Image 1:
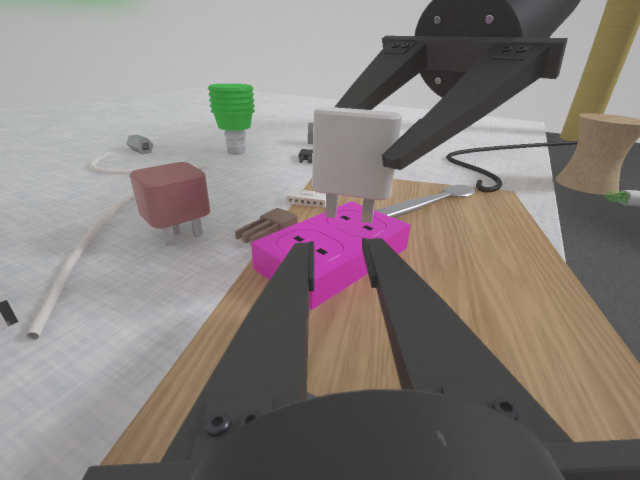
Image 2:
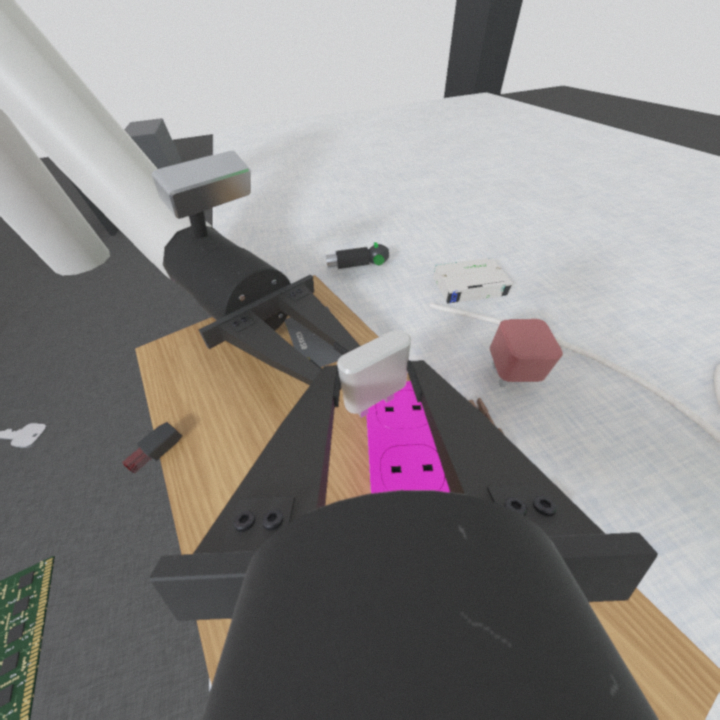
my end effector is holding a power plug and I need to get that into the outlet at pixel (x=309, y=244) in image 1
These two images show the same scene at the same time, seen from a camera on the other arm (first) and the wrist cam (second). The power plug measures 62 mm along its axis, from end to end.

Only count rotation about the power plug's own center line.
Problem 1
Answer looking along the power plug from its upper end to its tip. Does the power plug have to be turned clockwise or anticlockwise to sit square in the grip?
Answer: clockwise
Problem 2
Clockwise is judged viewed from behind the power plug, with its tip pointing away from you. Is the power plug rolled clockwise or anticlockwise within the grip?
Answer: anticlockwise
